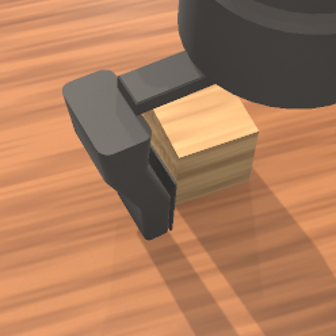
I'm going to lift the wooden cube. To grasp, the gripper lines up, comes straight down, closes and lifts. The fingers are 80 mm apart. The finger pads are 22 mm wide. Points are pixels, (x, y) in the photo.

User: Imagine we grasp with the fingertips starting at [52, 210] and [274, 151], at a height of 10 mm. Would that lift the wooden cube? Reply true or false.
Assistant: true
